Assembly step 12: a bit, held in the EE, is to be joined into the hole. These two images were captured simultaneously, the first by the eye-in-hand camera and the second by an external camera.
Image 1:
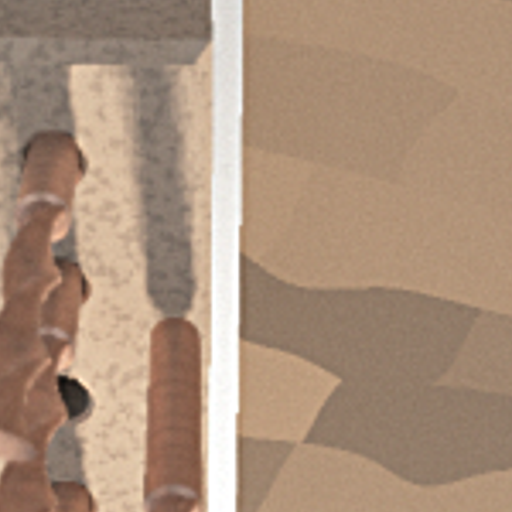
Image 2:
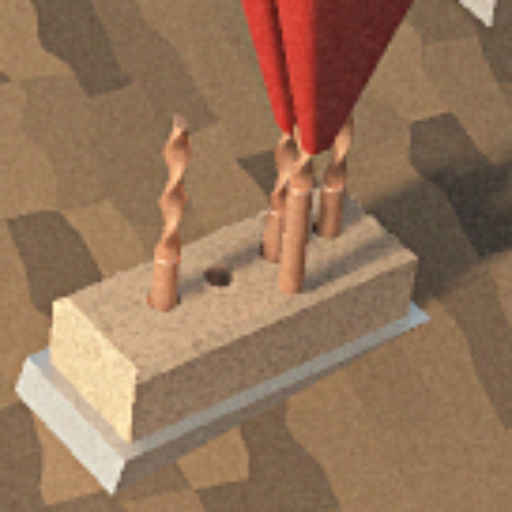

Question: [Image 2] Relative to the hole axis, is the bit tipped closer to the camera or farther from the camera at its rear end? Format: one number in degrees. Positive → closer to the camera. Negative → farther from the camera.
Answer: 1

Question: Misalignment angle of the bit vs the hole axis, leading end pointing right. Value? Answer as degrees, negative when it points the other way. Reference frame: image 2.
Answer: 1

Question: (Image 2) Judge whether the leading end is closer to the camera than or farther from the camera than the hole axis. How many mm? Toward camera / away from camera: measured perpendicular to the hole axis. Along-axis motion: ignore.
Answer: Closer, 2 mm

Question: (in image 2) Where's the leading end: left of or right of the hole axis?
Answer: Right

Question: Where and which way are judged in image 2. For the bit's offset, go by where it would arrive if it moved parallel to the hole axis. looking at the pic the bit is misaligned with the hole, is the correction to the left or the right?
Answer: to the left
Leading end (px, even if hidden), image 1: (175, 335)
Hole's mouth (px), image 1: (62, 400)
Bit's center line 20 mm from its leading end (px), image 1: (173, 478)
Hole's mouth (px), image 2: (219, 276)
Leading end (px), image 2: (290, 288)
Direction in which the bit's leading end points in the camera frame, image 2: [-0.04, 0.70, 0.71]
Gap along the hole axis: 1 mm
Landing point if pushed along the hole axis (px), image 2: (289, 293)
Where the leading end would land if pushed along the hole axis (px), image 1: (175, 328)

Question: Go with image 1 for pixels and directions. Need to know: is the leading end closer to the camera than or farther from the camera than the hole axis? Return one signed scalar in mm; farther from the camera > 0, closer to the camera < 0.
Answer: -9

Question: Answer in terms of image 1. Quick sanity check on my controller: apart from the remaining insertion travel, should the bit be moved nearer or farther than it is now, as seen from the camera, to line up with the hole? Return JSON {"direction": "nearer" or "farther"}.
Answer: {"direction": "farther"}
